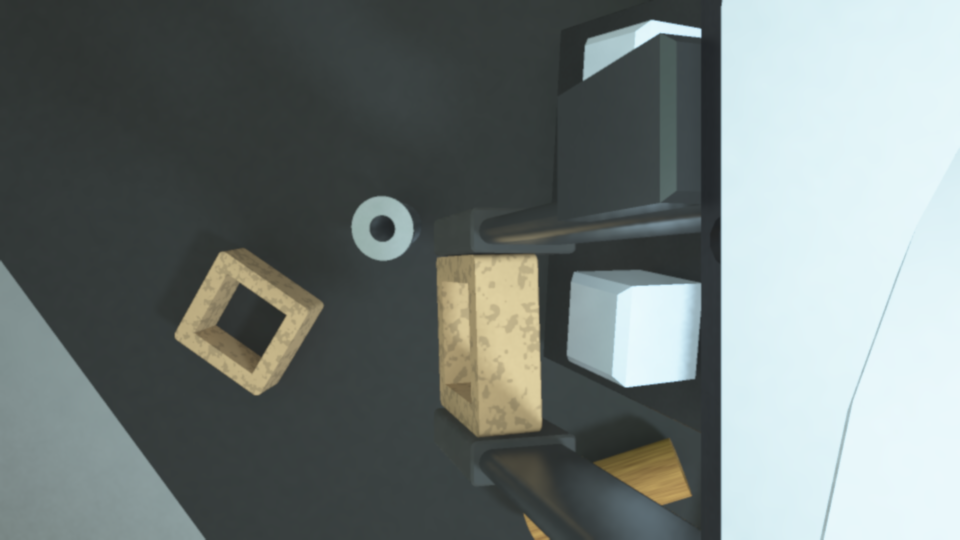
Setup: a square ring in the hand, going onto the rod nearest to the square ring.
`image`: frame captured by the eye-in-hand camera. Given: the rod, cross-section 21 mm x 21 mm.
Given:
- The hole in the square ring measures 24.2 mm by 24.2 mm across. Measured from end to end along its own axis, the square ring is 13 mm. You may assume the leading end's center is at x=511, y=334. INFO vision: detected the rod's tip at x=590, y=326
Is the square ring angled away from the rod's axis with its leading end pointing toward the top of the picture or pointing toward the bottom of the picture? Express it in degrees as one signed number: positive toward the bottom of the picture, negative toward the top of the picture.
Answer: +0.8
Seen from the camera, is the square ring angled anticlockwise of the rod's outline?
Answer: Yes
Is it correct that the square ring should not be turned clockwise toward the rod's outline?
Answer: No
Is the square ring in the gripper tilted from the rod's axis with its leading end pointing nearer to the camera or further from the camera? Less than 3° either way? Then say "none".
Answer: nearer
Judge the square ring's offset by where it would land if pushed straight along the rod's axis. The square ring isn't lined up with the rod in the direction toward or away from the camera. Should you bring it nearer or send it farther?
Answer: Nearer
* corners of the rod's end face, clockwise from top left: x=571, y=282, x=617, y=294, x=612, y=375, x=566, y=355
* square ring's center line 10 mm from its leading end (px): x=468, y=337
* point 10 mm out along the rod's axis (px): x=551, y=329
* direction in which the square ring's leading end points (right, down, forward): [0.96, -0.03, 0.27]
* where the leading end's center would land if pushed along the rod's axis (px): x=562, y=330
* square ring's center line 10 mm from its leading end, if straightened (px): x=471, y=337
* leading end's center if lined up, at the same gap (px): x=537, y=330
